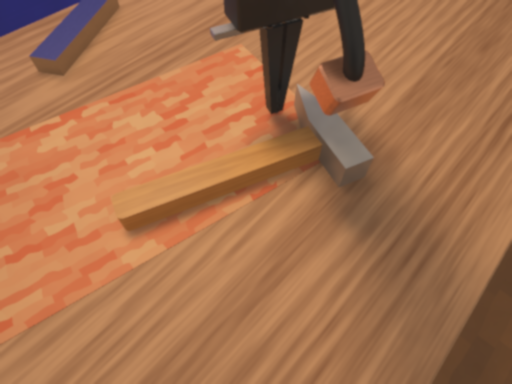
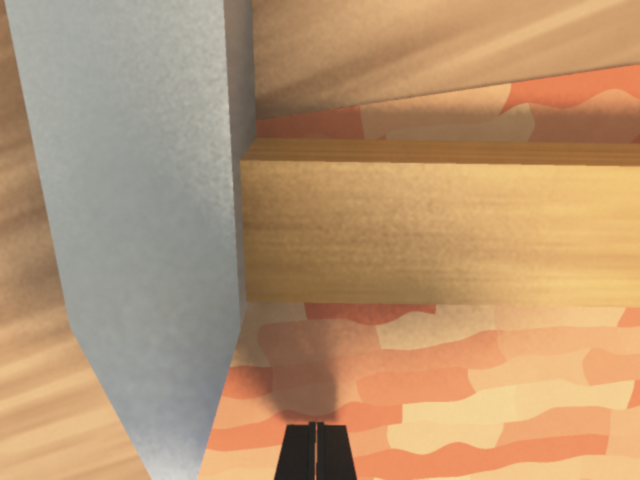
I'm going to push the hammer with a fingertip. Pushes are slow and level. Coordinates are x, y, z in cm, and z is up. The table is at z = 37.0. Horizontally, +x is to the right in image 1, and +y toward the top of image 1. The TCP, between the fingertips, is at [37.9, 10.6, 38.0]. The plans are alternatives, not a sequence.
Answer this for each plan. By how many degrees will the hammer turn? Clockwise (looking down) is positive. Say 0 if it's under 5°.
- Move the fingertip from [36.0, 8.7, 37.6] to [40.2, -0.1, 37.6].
-53
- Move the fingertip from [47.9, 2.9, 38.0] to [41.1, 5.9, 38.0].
17
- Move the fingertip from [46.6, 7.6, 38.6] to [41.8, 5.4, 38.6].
0
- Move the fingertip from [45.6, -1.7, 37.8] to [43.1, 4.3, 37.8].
0
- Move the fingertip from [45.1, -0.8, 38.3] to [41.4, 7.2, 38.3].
0
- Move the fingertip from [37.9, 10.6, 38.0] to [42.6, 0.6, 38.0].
-48
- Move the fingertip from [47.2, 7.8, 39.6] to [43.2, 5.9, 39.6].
0
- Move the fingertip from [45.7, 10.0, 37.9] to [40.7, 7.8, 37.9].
-33
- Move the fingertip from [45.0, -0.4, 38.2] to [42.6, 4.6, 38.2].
0
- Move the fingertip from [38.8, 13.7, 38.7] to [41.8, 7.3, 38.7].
10
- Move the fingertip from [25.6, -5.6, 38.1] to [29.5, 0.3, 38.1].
9
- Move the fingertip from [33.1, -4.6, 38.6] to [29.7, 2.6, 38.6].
18
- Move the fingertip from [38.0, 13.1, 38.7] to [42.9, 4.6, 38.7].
0
